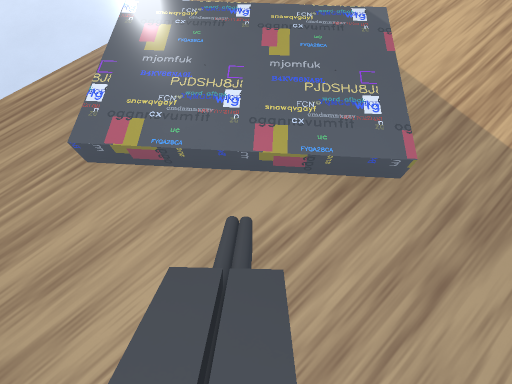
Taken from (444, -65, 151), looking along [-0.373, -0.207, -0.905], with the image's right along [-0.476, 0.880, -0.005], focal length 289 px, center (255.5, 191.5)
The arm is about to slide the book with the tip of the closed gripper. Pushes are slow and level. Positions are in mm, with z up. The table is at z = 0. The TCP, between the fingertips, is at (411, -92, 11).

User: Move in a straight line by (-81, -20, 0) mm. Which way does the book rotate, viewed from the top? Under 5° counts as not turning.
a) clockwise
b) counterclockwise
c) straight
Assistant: b
